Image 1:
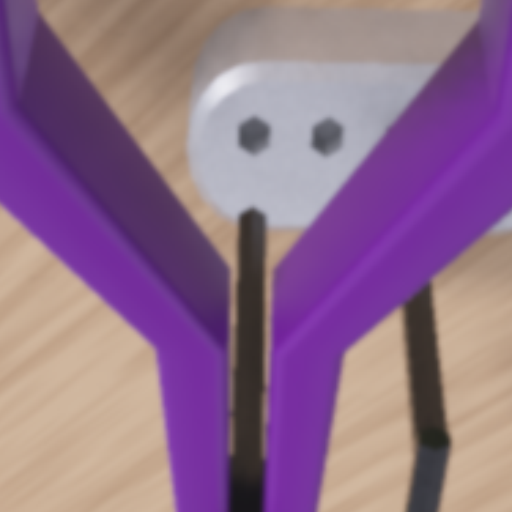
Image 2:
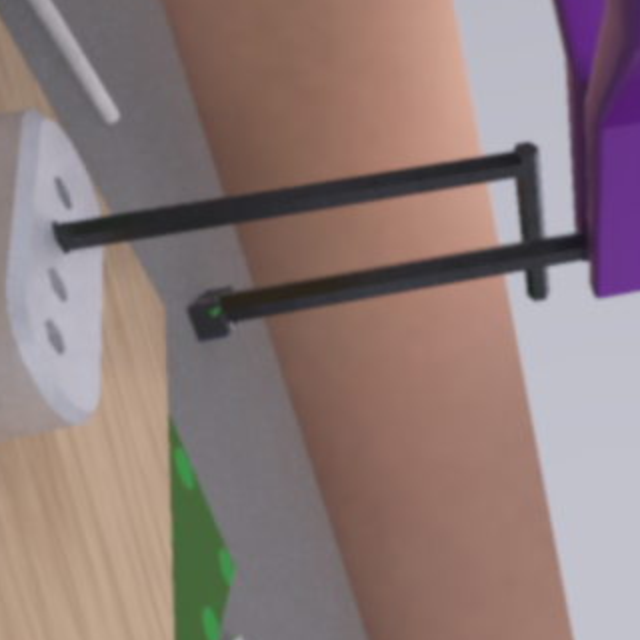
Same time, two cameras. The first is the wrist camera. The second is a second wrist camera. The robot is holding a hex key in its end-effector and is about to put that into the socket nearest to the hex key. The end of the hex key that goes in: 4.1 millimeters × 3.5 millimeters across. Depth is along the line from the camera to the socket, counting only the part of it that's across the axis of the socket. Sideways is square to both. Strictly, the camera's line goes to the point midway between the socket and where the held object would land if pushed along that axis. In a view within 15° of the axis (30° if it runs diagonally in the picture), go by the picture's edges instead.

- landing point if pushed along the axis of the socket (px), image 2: (55, 338)
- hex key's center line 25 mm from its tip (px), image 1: (249, 342)
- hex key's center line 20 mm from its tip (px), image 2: (376, 281)
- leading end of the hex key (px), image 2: (222, 308)
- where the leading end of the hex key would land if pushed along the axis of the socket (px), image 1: (254, 137)
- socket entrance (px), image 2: (55, 336)

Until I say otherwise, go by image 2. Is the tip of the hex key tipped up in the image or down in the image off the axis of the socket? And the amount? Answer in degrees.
up, 0.1 degrees
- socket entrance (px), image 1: (254, 136)
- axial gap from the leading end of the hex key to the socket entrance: 0.0207 m
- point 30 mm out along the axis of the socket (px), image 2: (294, 294)

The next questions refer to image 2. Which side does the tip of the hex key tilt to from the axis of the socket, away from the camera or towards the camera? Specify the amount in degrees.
towards, 0.2 degrees

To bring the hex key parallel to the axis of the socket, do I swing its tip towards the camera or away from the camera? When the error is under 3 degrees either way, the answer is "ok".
ok
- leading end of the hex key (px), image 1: (252, 222)
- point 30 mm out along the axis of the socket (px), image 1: (251, 262)
